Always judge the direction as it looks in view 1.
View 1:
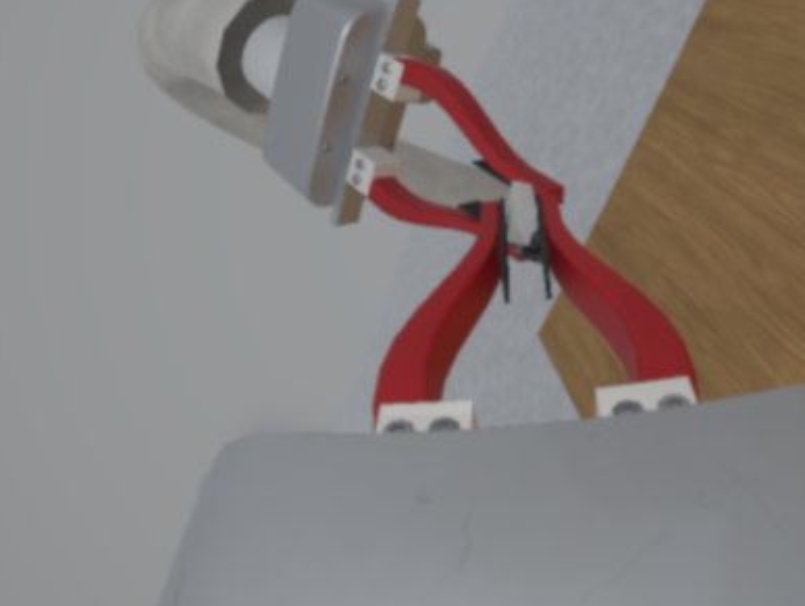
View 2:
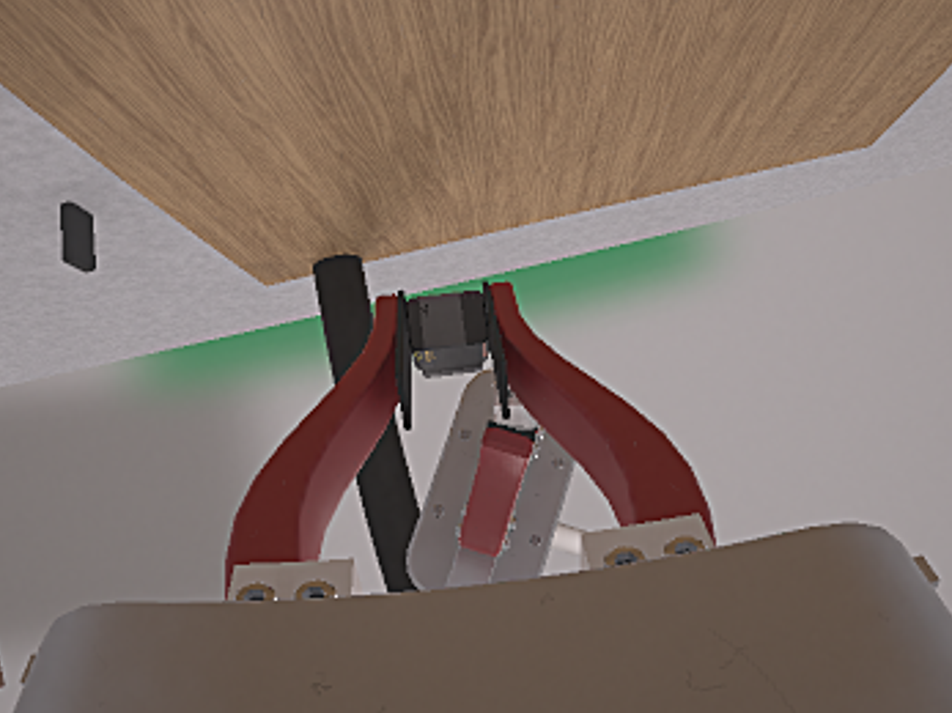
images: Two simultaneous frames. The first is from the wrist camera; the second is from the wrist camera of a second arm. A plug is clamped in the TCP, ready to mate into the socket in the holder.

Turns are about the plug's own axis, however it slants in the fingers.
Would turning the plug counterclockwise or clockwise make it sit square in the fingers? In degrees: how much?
counterclockwise, 19°
